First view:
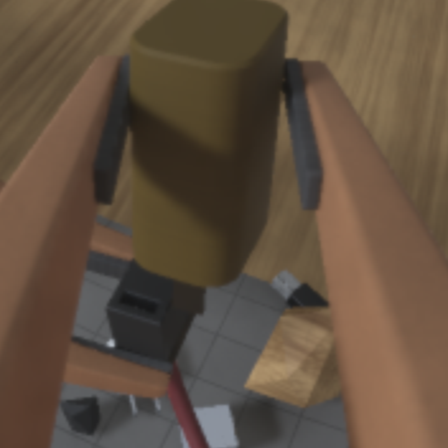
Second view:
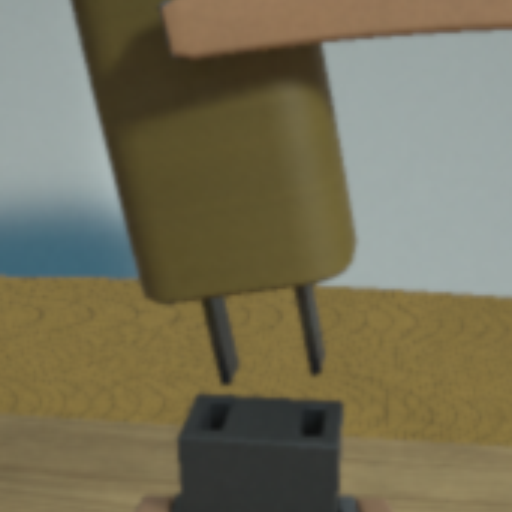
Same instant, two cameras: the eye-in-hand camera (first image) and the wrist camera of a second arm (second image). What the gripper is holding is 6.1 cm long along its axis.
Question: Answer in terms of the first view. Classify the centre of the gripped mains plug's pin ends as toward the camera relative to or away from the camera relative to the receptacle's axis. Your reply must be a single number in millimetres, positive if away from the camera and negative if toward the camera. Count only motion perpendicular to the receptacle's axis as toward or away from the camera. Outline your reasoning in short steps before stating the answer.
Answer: The first view: leading end at (200, 290), receptacle at (151, 279)
The second view: leading end at (274, 371), receptacle at (263, 417)
Let g be the gap along the axis, d the offset away from the first view's camera, and s the offset to the right in the first view
s ≈ 9.8 mm
In the first view it looks -3.6 mm out along the axis: 0.58 g + 0.82 d - 0.05 s = -3.6
In the second view it looks 6.4 mm out along the axis: 0.88 g - 0.15 d + 0.46 s = 6.4
Solving: g = 1.3 mm, d = -4.7 mm
Final answer: -4.7

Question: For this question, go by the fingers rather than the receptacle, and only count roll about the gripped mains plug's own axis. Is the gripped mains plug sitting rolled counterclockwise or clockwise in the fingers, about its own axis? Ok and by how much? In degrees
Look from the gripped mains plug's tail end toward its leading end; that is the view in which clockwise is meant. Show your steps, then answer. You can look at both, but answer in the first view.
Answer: Across its leading end, its midline runs from (185, 285) to (214, 294)
Square in the fingers, that would run from (184, 289) to (215, 290)
So it's rolled about 20° clockwise
Final answer: clockwise, 20°

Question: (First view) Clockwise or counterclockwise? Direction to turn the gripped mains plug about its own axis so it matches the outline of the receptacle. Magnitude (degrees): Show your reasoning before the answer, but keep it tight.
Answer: Across its leading end, its midline runs from (185, 285) to (214, 294)
Matched to the receptacle, that would run from (185, 285) to (214, 293)
So it's rolled about 1° clockwise
Final answer: counterclockwise, 1°

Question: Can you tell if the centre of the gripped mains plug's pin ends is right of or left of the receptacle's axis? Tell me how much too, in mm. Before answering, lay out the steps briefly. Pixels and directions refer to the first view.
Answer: Leading end at (200, 290), receptacle at (151, 279)
Gap along the axis ≈ 1.4 mm
Pushed straight in, it lands at (200, 293)
Its miss has a component of 47.0 px right
Scale that way ≈ 4.79 px/mm
Offset = 47.0 / 4.79 = 9.8 mm
Final answer: right, 9.8 mm

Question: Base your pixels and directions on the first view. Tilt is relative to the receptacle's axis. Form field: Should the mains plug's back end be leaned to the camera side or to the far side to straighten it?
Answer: The back end should be leaned 10° to the camera side.

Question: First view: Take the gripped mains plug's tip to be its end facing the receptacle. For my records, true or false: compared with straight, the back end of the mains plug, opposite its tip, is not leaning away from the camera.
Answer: False

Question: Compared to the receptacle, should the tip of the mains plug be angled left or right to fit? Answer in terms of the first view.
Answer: Right.

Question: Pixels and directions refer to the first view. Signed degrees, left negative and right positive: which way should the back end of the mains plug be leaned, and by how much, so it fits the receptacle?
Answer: -5°

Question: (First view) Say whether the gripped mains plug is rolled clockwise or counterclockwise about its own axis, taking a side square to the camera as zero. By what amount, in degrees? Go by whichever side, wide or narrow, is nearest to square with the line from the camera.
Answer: clockwise, 20°
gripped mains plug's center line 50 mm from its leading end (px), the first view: (210, 81)
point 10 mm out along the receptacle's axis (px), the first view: (147, 251)
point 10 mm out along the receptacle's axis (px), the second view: (262, 347)
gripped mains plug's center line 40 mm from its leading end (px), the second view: (214, 89)
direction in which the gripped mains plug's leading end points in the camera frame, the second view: [0.19, 0.87, 0.46]
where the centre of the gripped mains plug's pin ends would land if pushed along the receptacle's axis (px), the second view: (274, 380)
